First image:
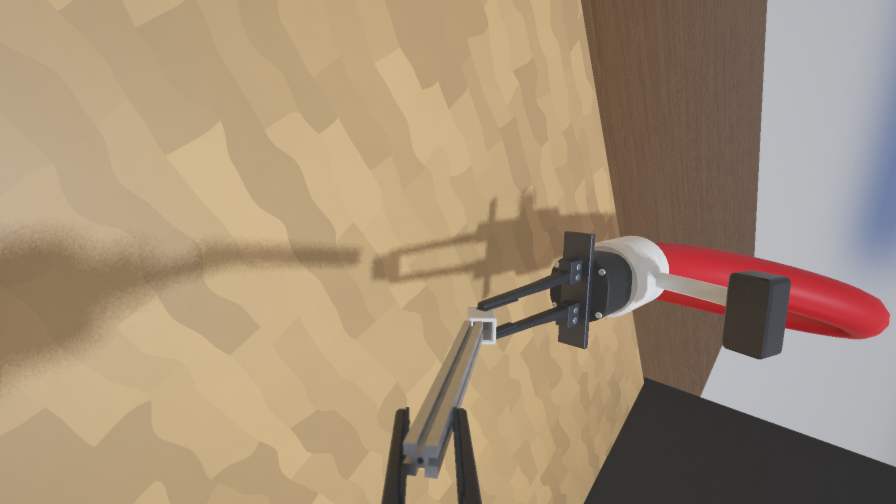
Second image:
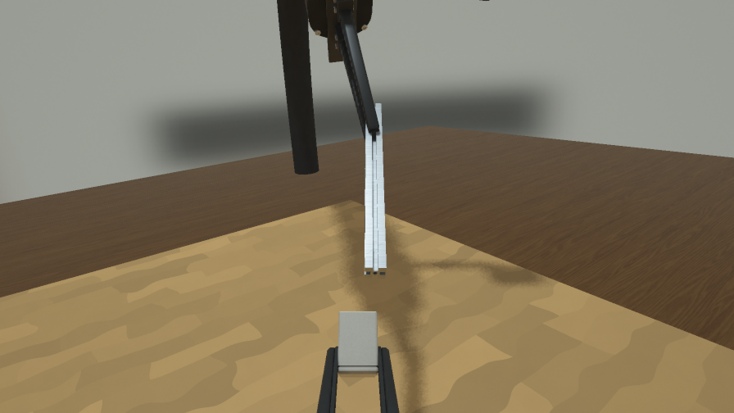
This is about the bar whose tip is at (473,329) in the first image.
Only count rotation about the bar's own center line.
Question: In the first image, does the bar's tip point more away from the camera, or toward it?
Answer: Away
